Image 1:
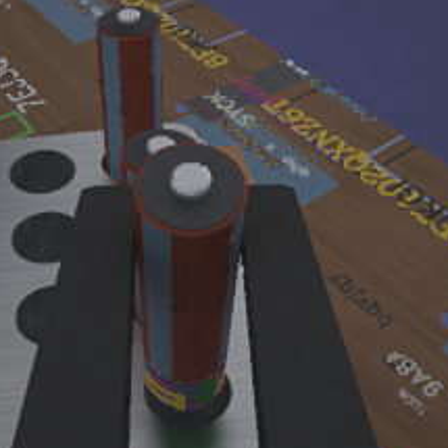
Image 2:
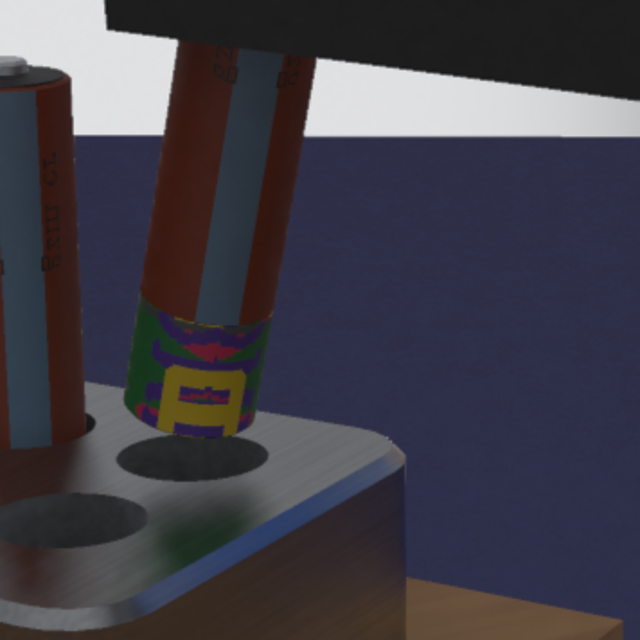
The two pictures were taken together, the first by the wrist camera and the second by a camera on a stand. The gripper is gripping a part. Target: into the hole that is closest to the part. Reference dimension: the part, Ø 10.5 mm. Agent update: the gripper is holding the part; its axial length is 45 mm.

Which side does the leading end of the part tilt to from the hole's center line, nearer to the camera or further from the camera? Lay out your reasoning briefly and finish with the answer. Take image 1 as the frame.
If it were straight, the part would be seen about 36° from end-on
It's seen about 23° from end-on
Its upper end leans 36 - 23 = 13° nearer to the camera, so its leading end points further from the camera
=> further
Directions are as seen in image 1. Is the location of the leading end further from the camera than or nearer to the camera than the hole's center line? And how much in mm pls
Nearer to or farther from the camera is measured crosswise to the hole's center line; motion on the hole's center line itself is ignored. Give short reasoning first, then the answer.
Image 1: leading end at (185, 375), hole at (187, 390)
Image 2: leading end at (188, 411), hole at (192, 456)
Let g be the gap along the axis, d the offset away from image 1's camera, and s the offset to the right in image 1
s ≈ -0.3 mm
In image 1 it looks 2.2 mm out along the axis: 0.57 g + 0.82 d = 2.2
In image 2 it looks 3.6 mm out along the axis: 0.95 g + 0.22 d + 0.23 s = 3.6
Solving: g = 3.9 mm, d = 0.0 mm
=> 0.0 mm
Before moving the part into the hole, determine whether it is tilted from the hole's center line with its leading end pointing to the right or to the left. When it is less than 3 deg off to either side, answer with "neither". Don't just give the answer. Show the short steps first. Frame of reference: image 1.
Leading end at (185, 375)
30 mm back along its center line: (187, 263)
If it were straight, that would be at (181, 214)
The difference has a component of 5.4 px to the right
At about 9.42 px/mm, that's 5.4 / 9.42 = 0.6 mm
Its upper end leans asin(0.6 / 30) = 1° that way, so its leading end points to the left
=> neither
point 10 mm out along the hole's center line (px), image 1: (186, 347)
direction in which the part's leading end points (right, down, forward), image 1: [-0.09, 0.70, 0.70]
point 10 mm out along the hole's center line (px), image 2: (188, 335)
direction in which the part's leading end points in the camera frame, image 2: [-0.16, 0.90, 0.41]
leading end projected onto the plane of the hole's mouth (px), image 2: (189, 457)
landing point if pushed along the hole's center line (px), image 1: (185, 391)
